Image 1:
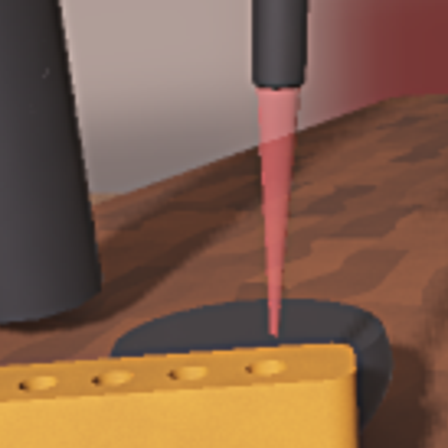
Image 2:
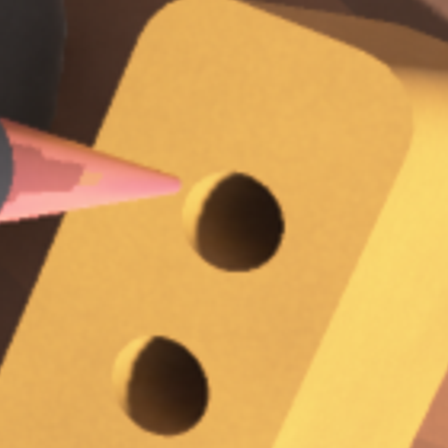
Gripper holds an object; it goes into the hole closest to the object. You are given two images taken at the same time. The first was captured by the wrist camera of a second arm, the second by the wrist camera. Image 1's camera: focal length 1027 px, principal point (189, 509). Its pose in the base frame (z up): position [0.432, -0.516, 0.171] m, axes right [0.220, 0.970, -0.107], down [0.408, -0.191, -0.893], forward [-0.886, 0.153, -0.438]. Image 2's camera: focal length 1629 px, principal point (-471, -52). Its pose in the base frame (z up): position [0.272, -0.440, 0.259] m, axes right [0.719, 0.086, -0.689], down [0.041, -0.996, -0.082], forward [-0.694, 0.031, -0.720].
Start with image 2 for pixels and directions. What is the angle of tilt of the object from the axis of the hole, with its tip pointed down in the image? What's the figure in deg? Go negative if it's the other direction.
2.1
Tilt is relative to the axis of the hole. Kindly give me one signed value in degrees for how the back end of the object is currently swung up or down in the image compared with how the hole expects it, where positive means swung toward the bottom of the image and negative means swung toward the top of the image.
-2.1°
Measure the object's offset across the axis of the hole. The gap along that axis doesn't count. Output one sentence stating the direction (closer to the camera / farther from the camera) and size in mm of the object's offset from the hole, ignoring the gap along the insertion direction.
The object is 3 mm farther from the camera.
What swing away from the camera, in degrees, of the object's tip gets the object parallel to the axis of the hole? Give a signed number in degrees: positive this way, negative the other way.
-6.4
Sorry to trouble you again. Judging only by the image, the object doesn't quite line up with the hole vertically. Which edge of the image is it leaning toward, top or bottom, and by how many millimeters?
Top, 4 mm
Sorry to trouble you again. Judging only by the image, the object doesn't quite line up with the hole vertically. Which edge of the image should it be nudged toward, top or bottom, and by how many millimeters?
Bottom, 4 mm
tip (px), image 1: (274, 333)
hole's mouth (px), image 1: (266, 367)
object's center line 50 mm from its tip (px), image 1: (278, 107)
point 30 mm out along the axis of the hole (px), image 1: (256, 237)
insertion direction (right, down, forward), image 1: [0.11, 0.89, 0.44]
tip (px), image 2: (171, 184)
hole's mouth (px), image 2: (232, 221)
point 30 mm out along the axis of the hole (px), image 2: (98, 235)
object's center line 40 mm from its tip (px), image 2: (17, 171)
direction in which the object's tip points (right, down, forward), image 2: [0.61, 0.14, 0.78]
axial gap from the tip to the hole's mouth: 7 mm
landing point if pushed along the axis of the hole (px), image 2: (199, 182)
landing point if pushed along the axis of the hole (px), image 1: (276, 361)
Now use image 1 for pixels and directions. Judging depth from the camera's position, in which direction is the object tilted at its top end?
Toward the camera's position
